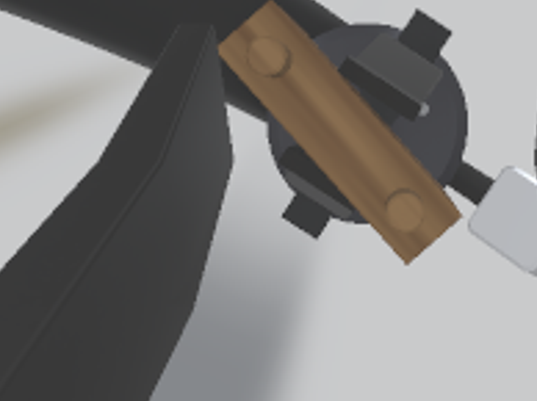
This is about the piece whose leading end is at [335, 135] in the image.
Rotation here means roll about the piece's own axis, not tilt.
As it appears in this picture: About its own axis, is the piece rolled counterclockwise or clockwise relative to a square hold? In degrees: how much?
clockwise, 15.4°
